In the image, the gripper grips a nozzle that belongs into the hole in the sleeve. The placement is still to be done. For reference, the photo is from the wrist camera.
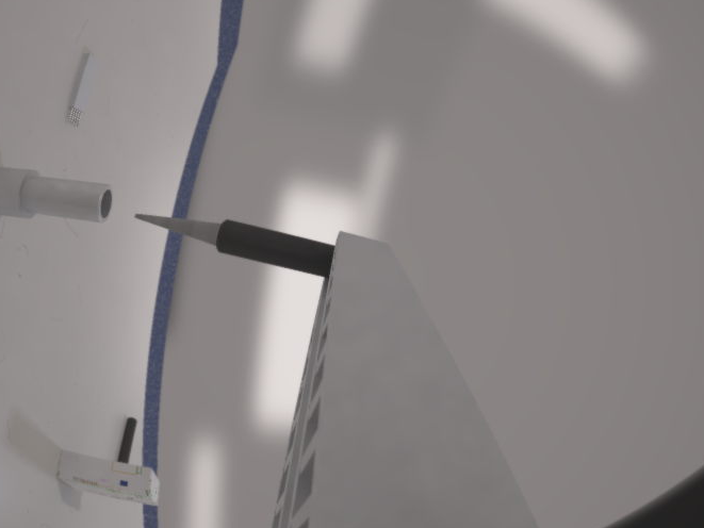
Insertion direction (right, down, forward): [-0.95, -0.15, -0.28]
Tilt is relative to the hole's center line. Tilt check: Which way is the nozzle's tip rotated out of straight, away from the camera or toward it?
The tip is rotated 6° away from the camera.
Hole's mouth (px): (106, 203)
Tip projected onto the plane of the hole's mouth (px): (107, 211)
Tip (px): (135, 215)
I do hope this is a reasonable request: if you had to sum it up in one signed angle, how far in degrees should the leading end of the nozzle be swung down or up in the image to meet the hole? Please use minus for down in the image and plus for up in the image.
-4°
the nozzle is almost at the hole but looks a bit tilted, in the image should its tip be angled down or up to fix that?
its tip should be angled down.
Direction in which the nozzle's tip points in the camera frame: [-0.96, -0.23, -0.18]
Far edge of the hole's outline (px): (111, 204)
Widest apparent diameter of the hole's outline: 29 px
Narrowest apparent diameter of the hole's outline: 10 px
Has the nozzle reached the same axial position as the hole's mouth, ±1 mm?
No
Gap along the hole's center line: 10.2 mm
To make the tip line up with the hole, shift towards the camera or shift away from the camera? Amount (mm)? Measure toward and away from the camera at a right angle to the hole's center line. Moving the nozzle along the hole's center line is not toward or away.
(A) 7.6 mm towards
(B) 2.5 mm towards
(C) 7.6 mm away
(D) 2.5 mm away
B
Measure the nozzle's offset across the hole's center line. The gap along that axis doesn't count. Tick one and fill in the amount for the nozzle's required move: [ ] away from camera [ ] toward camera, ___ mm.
Toward camera, 2.5 mm
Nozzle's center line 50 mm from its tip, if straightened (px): (285, 239)
